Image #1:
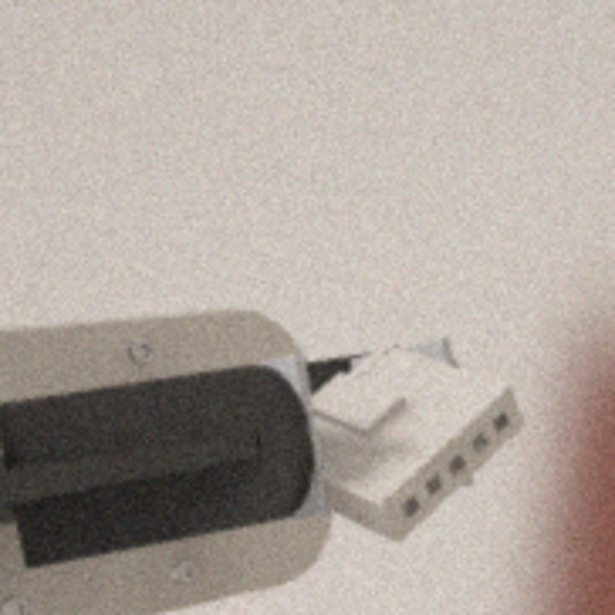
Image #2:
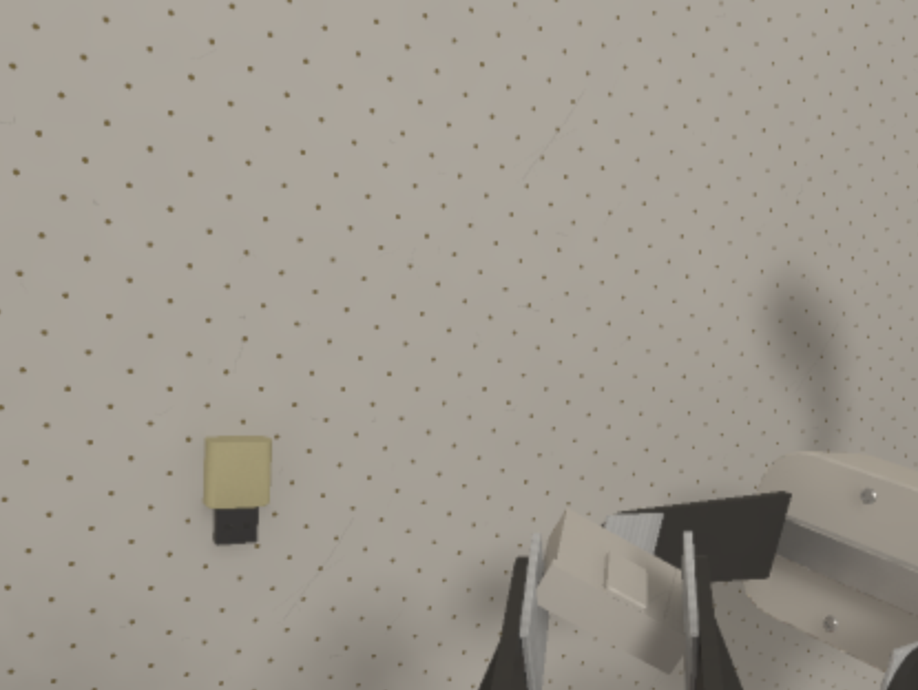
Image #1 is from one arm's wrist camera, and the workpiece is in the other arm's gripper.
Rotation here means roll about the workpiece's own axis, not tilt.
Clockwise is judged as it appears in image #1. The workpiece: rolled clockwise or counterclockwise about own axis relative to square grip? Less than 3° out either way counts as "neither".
Counterclockwise
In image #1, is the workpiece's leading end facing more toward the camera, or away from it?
Toward
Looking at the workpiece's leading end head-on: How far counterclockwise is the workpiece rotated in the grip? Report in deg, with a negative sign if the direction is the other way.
31.5
